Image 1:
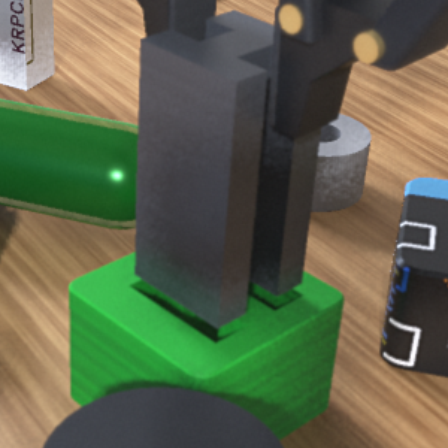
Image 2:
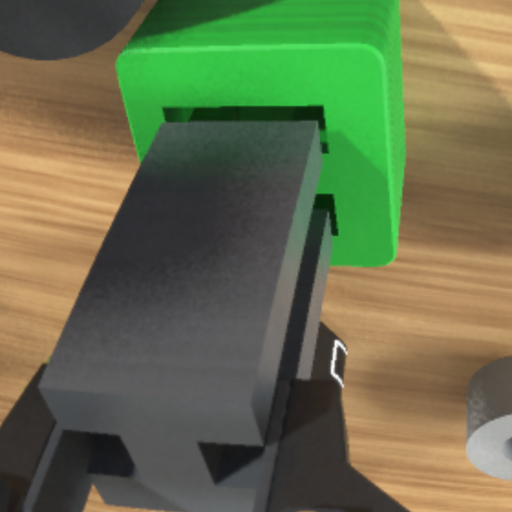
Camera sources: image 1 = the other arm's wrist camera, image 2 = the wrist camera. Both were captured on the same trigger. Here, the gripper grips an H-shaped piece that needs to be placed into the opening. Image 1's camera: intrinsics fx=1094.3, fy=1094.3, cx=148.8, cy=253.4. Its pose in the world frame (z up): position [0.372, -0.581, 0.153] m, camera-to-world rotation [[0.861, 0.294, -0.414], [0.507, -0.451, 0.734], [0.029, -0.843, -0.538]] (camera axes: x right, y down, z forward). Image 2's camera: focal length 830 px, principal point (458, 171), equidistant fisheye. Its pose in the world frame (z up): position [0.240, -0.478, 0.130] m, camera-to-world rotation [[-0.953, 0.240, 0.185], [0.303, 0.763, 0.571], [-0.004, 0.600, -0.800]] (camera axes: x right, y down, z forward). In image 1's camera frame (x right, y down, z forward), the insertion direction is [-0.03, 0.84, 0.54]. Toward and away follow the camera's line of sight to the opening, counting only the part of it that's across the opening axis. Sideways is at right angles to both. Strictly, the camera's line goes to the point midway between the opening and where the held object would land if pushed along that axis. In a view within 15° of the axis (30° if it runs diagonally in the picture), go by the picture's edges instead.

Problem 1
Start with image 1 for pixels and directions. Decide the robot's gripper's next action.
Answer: It's lined up and straight, so push it straight in.
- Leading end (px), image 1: (218, 278)
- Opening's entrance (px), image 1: (216, 290)
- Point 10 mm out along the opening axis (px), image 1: (219, 248)
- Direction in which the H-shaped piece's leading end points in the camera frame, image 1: [-0.03, 0.84, 0.54]
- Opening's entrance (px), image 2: (252, 174)
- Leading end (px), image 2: (249, 186)
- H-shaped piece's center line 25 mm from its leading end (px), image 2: (213, 302)
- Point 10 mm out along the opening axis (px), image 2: (239, 215)
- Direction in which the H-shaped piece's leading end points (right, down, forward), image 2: [0.00, -0.60, 0.80]
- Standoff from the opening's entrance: 2.6 mm
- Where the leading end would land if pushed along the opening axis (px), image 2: (253, 176)
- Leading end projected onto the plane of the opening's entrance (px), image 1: (217, 289)

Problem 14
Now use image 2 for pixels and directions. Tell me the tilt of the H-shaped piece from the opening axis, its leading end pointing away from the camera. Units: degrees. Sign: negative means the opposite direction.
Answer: 0
